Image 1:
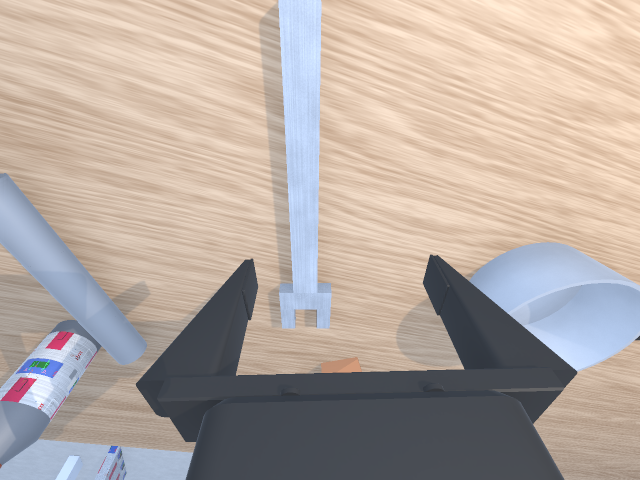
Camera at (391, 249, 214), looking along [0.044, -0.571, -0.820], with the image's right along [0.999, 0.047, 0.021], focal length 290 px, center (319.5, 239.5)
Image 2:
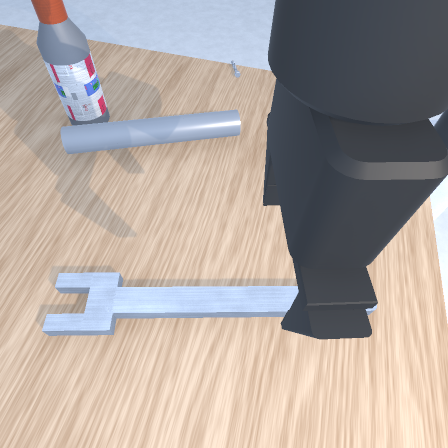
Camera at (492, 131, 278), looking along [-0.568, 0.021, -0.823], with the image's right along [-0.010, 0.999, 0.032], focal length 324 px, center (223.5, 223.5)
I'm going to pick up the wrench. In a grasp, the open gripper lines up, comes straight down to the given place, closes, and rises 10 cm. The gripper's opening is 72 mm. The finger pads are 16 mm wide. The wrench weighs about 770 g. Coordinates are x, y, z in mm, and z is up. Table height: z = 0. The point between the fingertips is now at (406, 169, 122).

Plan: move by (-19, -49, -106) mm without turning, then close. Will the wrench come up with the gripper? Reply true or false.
false

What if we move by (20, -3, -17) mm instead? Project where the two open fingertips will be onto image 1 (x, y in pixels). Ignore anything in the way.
(303, 255) and (452, 252)

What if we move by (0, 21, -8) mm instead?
(255, 221) and (432, 217)

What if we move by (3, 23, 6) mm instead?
(255, 237) and (455, 233)

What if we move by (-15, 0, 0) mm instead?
(219, 272) and (390, 268)

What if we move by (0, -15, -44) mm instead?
(270, 241) and (394, 239)

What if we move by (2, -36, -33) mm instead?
(274, 282) and (396, 279)

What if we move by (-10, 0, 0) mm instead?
(231, 272) and (402, 268)
